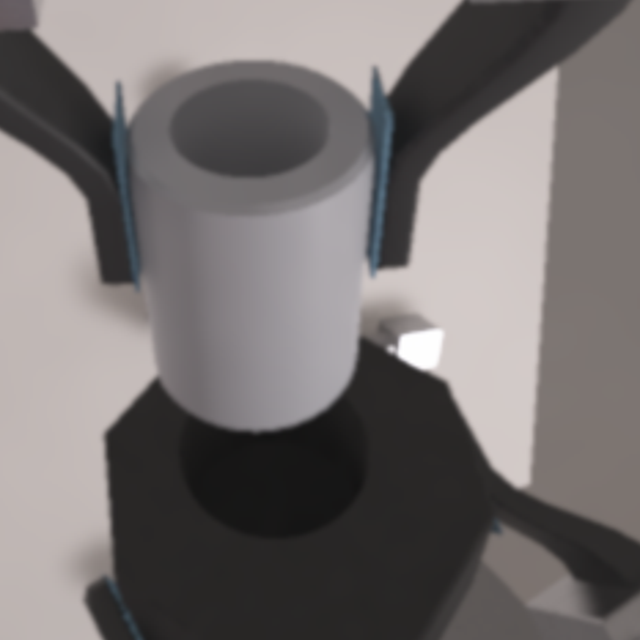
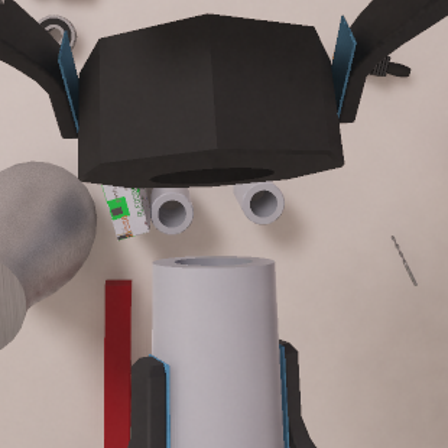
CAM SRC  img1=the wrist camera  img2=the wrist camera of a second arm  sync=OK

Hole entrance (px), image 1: [273, 447]
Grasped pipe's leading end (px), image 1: [254, 345]
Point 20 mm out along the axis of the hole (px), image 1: [273, 386]
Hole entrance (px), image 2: [212, 176]
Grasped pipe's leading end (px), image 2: [213, 261]
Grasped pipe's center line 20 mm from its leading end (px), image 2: [215, 339]
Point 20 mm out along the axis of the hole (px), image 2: [217, 253]
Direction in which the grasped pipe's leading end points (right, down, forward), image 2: [-0.01, -0.98, 0.21]
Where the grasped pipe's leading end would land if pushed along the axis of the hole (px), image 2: [208, 179]
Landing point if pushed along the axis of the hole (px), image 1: [256, 415]

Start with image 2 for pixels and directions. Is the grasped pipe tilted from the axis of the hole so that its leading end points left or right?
Right

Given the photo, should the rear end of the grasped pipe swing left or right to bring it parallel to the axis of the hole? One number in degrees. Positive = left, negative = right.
-2.5

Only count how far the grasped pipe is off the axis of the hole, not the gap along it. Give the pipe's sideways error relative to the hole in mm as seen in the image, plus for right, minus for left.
-1.2 mm

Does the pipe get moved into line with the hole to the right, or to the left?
right

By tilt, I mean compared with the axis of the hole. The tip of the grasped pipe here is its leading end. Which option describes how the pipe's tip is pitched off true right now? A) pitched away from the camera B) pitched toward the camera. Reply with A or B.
B

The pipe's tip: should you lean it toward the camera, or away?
away

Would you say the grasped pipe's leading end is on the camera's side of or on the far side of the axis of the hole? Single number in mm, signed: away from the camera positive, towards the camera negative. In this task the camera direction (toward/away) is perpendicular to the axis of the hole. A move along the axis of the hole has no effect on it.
+7.1

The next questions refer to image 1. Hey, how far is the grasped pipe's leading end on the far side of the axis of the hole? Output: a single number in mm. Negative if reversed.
+6.6

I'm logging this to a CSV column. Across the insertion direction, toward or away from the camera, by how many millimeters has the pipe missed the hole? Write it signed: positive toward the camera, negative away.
-6.6
